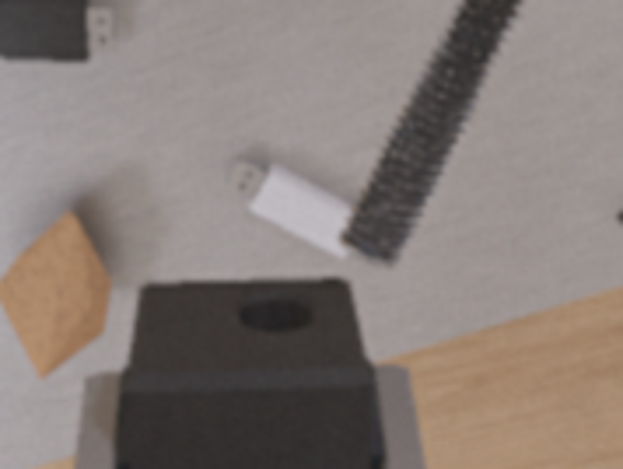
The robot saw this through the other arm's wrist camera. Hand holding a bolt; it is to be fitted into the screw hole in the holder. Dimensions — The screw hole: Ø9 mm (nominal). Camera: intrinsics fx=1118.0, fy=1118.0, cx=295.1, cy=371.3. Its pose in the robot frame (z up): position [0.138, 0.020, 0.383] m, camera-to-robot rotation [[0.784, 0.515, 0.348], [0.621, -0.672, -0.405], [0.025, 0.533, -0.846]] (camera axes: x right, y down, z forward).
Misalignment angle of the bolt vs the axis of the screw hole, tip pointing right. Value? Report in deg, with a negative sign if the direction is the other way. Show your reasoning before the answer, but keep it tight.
Tip at (366, 253)
20 mm back along its center line: (447, 91)
If it were straight, that would be at (371, 79)
The difference has a component of 77.9 px right
At about 9.38 px/mm, that's 77.9 / 9.38 = 8.3 mm
Its back end leans asin(8.3 / 20) = 25° that way, so its tip points left
Final answer: -25

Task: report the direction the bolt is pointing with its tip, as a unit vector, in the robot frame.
[0.23, -0.96, 0.14]

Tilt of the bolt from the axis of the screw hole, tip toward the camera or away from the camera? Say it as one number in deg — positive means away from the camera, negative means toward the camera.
-8

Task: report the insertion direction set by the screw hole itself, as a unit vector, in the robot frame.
[0.62, -0.78, 0.03]

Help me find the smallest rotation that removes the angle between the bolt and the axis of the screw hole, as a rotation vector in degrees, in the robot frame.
[5, 5, 25]

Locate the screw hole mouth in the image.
(276, 310)

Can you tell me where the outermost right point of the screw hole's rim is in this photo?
(315, 311)

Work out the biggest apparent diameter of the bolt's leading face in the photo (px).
67

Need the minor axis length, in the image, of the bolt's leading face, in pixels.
16

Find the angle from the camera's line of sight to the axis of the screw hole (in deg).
63

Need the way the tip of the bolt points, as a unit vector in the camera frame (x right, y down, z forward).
[-0.42, 0.84, 0.35]

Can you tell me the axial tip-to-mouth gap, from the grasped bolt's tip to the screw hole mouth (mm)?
6.3
